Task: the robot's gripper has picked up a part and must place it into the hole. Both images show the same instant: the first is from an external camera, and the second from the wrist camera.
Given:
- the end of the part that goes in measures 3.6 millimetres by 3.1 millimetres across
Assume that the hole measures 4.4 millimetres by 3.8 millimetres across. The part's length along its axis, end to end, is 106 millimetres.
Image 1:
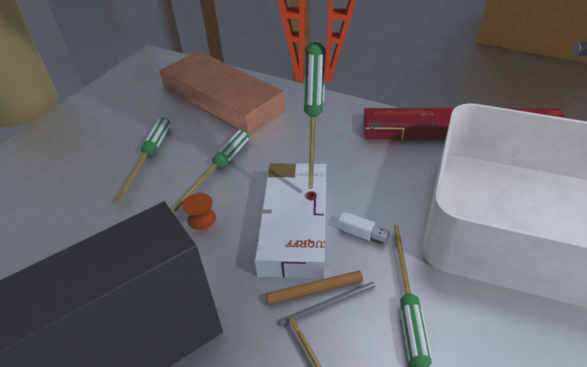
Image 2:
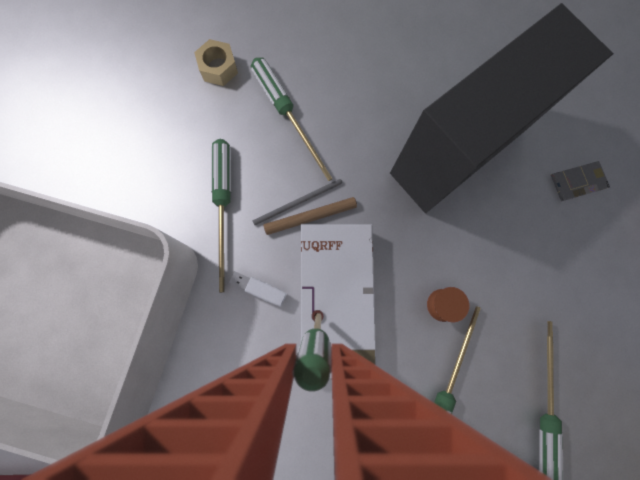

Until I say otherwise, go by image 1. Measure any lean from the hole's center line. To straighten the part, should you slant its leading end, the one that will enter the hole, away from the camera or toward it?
away
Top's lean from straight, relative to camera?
10° away from the camera.
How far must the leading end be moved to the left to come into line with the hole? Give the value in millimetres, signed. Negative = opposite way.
-0.6
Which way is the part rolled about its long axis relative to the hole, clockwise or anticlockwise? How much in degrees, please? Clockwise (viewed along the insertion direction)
Hard to tell from this view: probably between 31 degrees clockwise and 9 degrees anticlockwise. A closer look or another angle would help.
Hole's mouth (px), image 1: [311, 194]
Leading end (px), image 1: [310, 187]
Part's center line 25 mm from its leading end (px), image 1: [311, 158]
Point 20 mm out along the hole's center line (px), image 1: [311, 175]
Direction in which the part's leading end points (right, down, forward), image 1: [-0.02, 0.83, 0.56]
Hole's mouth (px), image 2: [317, 316]
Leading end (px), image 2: [318, 316]
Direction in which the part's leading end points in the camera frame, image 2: [0.00, 0.00, 1.00]
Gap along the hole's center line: 7.2 mm
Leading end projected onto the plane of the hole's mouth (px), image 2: [318, 316]
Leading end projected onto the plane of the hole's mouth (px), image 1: [310, 194]
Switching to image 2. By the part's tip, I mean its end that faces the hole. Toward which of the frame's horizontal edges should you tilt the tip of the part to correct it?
Toward the bottom edge
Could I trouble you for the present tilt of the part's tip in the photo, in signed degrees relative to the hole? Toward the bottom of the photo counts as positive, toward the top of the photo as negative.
-10°
